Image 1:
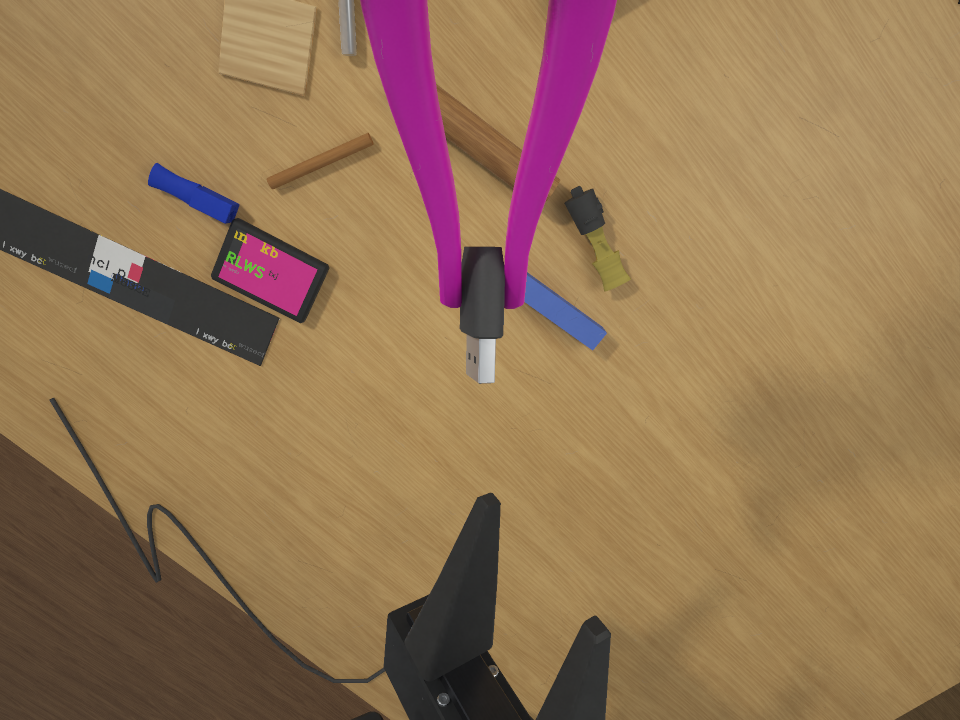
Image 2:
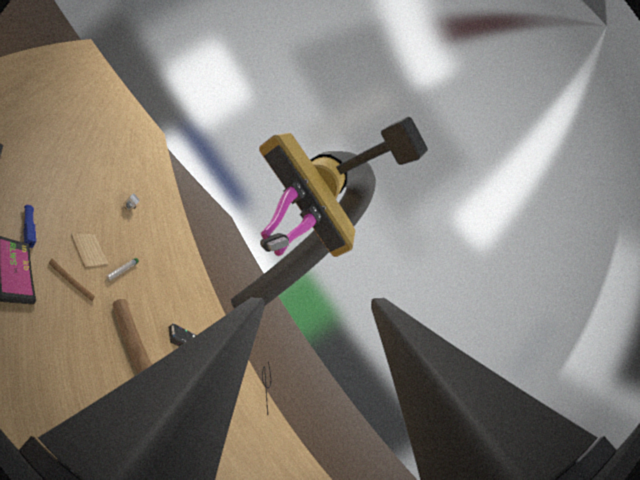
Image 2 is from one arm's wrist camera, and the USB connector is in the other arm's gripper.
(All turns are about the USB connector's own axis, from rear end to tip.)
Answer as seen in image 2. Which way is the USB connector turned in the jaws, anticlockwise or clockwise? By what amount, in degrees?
Clockwise, 18 deg
